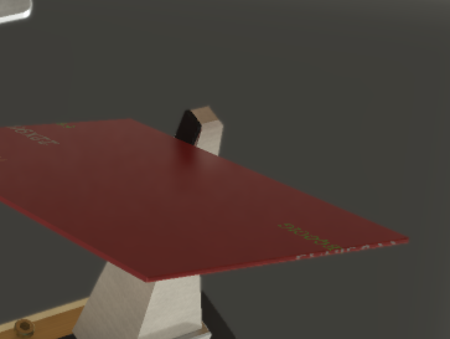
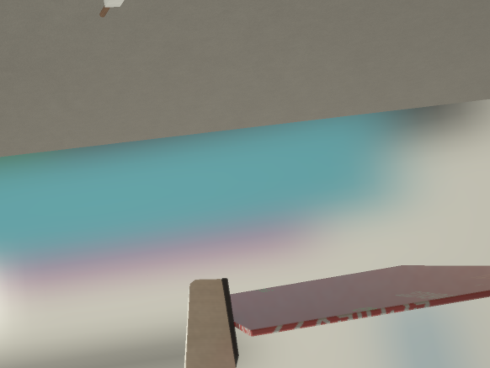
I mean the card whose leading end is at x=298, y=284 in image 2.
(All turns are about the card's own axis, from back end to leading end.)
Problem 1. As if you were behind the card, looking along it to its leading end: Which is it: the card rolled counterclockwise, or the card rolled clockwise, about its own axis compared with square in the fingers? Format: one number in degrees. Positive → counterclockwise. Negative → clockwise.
8
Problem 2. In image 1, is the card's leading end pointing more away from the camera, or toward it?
Toward
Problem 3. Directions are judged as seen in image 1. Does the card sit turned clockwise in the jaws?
Yes
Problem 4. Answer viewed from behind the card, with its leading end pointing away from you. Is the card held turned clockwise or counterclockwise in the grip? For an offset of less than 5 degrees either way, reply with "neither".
Counterclockwise
